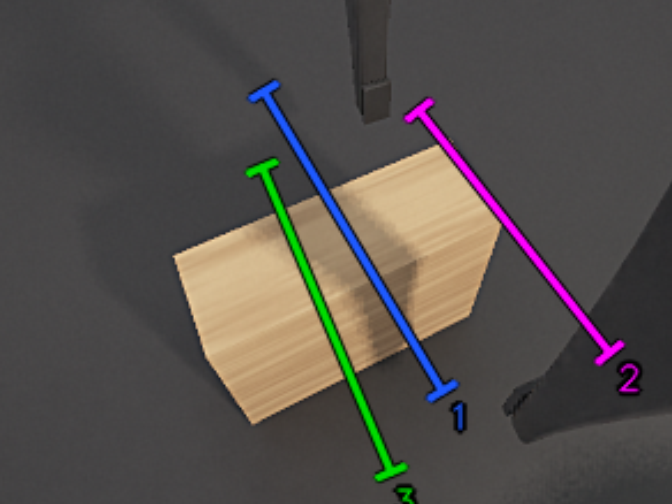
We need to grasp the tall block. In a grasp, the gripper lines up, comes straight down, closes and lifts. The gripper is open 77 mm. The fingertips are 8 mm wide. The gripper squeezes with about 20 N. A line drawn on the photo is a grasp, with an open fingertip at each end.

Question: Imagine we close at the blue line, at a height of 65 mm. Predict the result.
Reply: The fingers miss it, and close on air.
